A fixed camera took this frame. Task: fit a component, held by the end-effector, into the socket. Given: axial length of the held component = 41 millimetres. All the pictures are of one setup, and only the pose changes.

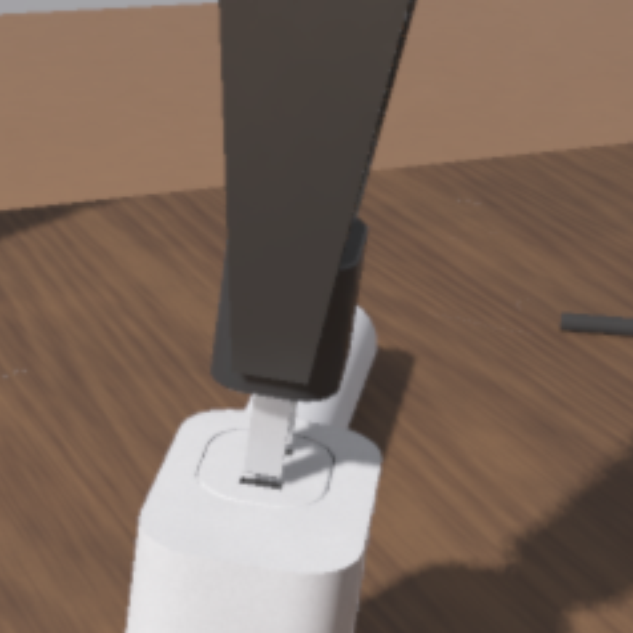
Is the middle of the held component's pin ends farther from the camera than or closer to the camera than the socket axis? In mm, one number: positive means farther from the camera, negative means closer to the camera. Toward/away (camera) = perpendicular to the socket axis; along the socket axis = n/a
0.0

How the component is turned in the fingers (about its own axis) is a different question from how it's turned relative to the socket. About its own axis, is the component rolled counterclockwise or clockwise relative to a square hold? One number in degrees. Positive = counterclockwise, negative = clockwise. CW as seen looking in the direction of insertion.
0

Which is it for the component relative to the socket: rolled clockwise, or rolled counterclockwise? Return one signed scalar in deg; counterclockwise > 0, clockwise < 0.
0

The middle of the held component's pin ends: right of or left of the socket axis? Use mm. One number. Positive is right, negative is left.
0.0

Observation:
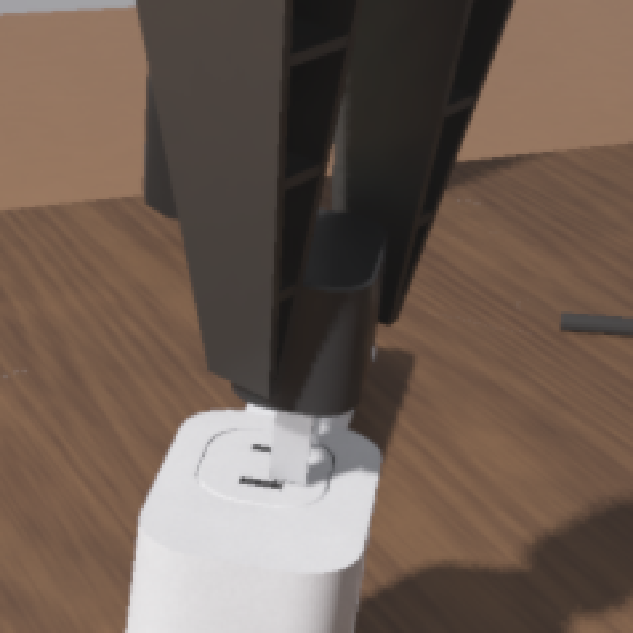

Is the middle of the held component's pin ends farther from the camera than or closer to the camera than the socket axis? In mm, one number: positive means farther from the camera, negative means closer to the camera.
1.1

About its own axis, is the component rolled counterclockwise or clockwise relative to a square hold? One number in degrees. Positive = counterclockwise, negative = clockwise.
27

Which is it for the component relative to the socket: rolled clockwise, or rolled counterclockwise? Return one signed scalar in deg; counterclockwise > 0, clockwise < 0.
-1

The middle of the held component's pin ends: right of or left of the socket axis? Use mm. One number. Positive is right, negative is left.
4.4

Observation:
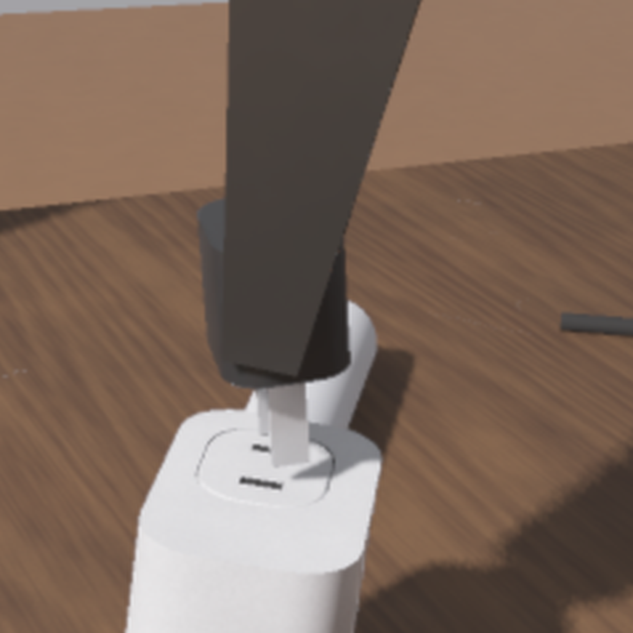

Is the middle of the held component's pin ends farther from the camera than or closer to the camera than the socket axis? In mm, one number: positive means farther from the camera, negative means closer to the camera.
-0.2

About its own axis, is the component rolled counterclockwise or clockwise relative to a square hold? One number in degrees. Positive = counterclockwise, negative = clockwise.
19

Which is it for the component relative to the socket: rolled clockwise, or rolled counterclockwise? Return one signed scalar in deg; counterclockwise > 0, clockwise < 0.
19

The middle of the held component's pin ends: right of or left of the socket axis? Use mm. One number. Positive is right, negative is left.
2.4

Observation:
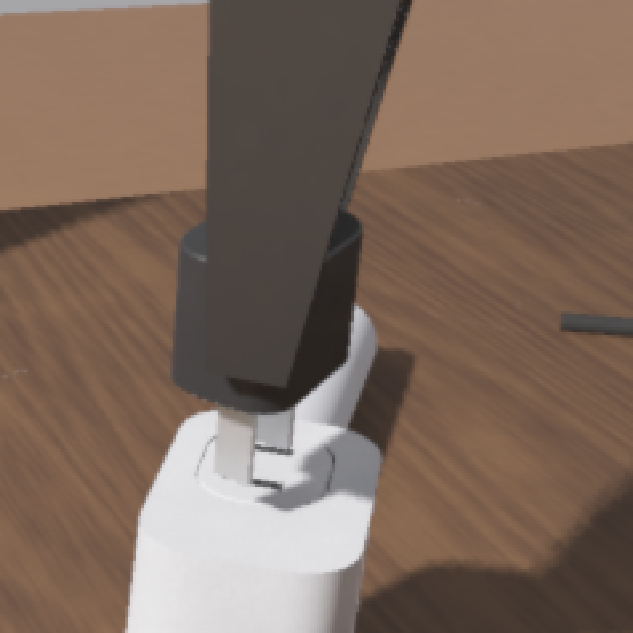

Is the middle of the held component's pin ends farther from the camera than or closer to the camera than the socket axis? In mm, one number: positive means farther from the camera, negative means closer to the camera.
-15.1

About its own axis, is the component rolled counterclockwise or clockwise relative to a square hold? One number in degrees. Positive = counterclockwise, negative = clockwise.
-21

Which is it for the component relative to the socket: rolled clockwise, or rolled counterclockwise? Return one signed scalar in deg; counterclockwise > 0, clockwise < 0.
-21

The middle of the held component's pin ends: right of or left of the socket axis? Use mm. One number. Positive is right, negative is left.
-2.4

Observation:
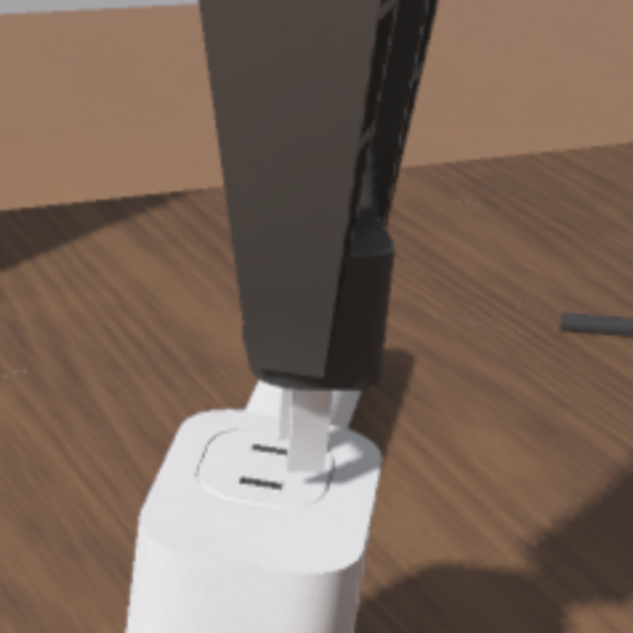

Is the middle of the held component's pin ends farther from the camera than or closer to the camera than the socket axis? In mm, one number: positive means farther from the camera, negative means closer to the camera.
-0.8

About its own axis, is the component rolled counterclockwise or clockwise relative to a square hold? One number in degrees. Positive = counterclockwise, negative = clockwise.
21

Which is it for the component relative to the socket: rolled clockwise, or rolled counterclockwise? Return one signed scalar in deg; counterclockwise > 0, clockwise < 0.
15

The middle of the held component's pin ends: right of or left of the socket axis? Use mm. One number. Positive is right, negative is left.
5.3

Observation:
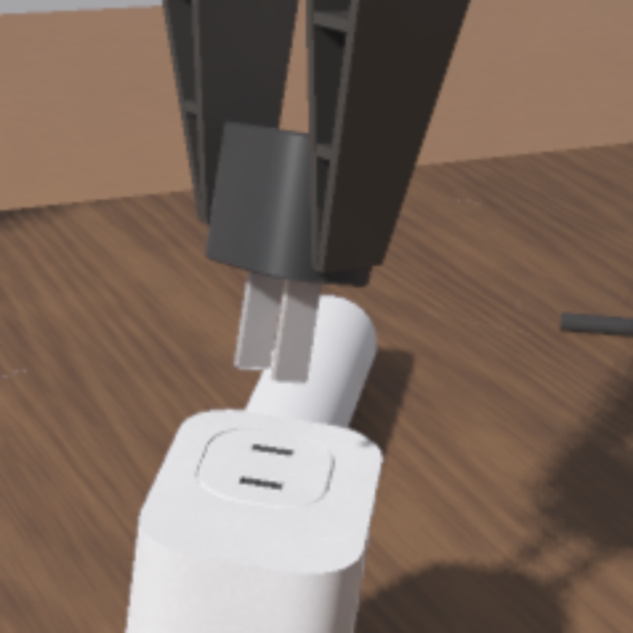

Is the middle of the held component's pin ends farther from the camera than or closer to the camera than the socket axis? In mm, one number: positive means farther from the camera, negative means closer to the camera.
0.2

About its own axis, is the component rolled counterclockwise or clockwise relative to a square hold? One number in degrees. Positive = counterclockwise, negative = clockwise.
-7

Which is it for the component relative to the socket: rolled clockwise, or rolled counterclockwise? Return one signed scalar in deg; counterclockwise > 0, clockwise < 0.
35

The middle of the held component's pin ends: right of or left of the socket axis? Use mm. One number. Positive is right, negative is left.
-1.6

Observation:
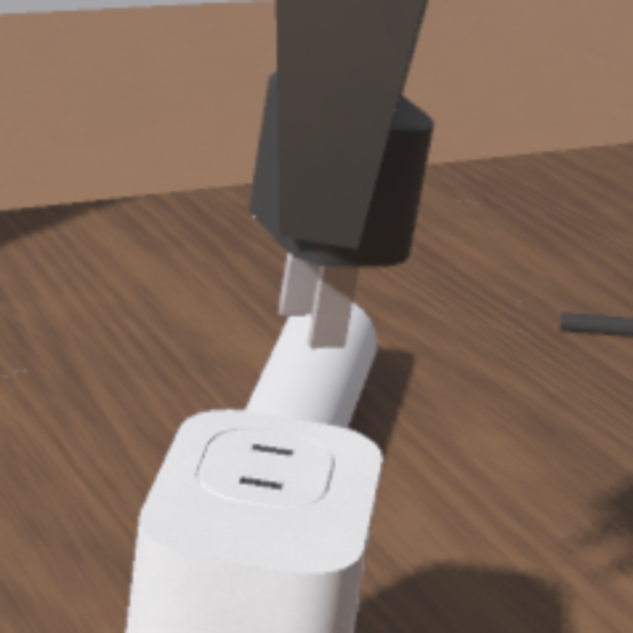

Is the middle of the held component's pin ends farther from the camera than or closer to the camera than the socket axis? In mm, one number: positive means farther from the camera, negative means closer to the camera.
0.2

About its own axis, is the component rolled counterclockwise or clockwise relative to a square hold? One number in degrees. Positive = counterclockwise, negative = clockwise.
30

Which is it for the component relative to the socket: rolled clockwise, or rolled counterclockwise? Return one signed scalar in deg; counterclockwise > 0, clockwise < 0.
30

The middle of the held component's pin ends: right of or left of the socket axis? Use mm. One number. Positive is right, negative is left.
4.2

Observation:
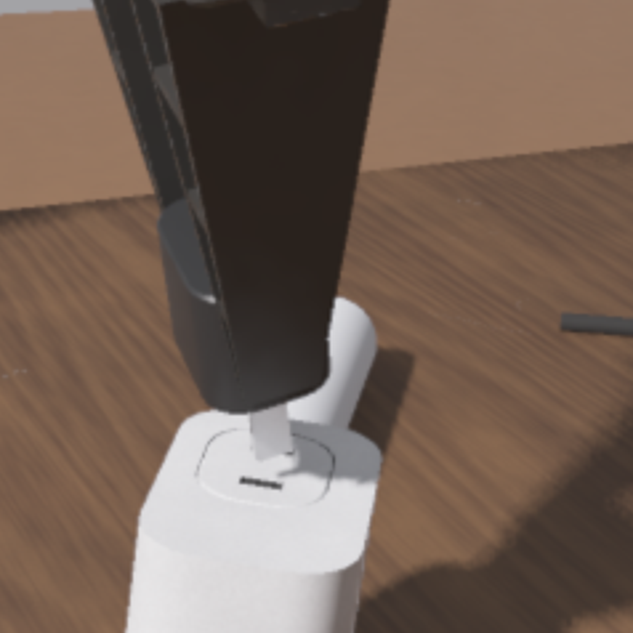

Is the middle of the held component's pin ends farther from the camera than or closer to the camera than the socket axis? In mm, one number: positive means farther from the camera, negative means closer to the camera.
-0.5

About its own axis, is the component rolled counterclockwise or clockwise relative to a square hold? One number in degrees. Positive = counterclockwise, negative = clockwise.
0

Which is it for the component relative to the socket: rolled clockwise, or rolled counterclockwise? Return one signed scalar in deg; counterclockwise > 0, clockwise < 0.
28

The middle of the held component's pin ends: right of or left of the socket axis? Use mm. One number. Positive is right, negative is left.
-1.8
